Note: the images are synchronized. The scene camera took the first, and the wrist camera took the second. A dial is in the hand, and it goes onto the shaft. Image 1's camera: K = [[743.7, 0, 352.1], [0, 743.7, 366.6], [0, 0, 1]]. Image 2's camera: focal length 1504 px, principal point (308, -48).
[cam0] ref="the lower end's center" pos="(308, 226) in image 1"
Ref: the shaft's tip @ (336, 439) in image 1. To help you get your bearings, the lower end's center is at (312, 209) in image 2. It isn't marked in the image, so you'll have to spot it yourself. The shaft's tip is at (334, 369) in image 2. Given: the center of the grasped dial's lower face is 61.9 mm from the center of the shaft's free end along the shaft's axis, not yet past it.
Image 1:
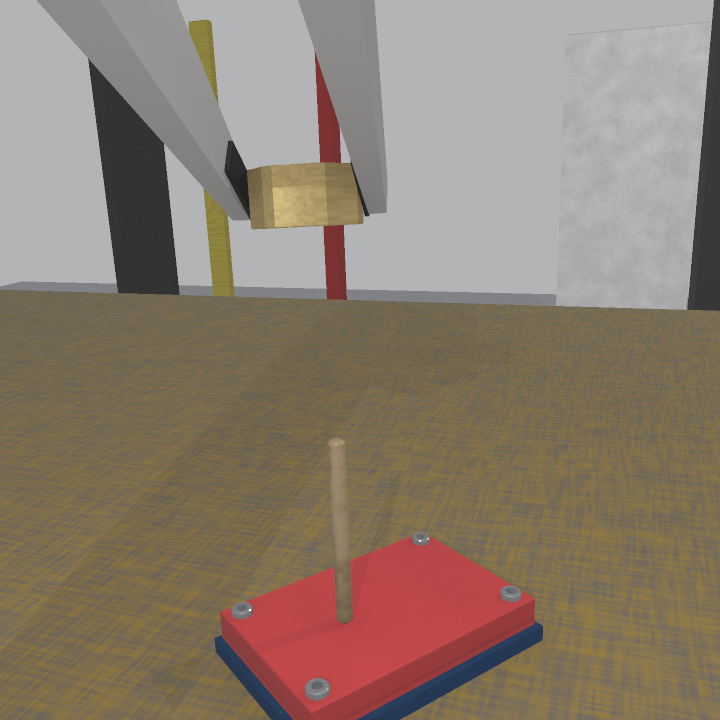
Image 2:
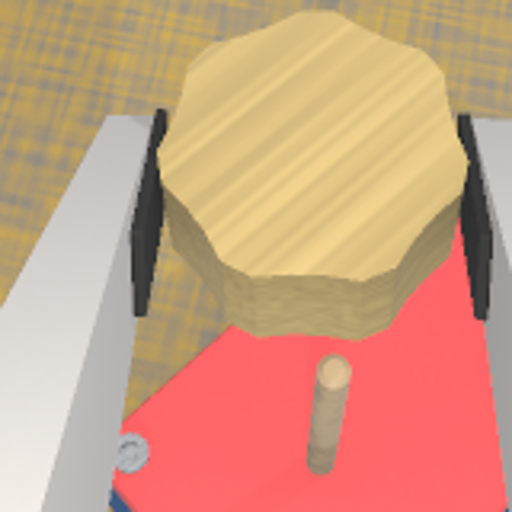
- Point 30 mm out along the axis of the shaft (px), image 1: (331, 340)
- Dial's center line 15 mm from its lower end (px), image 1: (305, 170)
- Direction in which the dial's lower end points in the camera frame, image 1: [0.05, 0.98, 0.19]
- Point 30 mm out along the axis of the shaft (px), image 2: (343, 306)
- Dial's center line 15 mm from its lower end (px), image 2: (313, 143)
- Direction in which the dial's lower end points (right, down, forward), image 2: [0.00, 0.58, 0.81]
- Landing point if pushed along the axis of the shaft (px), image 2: (300, 364)
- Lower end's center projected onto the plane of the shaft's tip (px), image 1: (320, 438)
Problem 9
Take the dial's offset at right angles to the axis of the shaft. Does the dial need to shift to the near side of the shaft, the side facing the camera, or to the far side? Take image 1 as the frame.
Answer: near
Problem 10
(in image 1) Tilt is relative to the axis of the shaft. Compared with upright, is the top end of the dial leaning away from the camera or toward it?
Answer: away
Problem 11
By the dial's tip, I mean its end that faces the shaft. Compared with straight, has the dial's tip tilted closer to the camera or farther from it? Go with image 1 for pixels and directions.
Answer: Closer to the camera.
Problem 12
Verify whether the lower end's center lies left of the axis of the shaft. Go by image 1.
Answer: Yes
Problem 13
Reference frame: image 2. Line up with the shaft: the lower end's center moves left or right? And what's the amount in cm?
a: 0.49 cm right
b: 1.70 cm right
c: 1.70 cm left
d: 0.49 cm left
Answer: a
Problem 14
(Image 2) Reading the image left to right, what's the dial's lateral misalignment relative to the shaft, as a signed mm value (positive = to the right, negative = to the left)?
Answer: -4.9 mm
